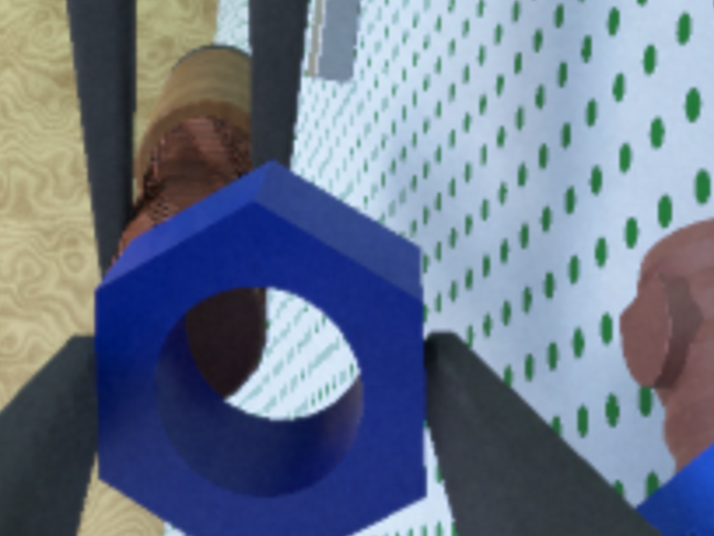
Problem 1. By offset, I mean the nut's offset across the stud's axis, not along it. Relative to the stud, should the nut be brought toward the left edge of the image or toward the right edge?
It should be brought toward the left edge.
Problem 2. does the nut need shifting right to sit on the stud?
no
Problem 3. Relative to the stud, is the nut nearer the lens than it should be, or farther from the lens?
Nearer
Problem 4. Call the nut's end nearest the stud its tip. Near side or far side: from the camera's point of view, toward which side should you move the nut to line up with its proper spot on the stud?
Far side
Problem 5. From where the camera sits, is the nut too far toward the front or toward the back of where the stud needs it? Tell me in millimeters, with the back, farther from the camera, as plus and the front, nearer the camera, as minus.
-2.1 mm
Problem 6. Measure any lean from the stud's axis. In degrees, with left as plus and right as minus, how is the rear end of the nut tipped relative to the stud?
+7°
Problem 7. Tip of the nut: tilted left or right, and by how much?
Right by 7°
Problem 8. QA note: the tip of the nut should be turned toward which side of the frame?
Left
